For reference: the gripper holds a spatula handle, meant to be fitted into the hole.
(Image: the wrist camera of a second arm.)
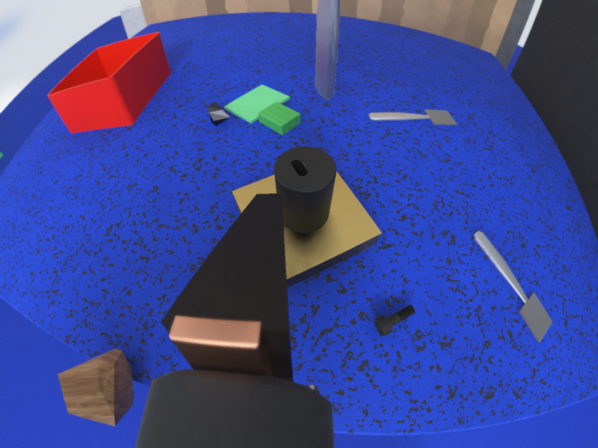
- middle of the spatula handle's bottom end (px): [324, 95]
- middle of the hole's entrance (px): [299, 167]
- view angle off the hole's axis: 42°
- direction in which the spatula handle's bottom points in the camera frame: [0.01, 0.48, 0.88]
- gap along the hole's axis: 52.1 mm
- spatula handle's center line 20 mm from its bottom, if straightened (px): [326, 61]
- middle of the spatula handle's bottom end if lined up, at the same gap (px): [299, 99]
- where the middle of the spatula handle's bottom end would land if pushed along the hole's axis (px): [318, 163]
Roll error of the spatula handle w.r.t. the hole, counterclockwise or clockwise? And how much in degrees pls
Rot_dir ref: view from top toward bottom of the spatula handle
2° counterclockwise
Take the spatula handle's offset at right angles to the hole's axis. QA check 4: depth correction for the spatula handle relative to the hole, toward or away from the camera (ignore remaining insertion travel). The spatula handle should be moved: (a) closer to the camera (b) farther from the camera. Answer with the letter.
a
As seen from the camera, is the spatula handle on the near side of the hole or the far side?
far
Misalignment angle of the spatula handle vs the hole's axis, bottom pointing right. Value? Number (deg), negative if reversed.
1
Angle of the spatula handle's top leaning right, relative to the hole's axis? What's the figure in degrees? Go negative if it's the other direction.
-1
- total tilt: 2°
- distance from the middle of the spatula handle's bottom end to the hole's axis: 13.0 mm
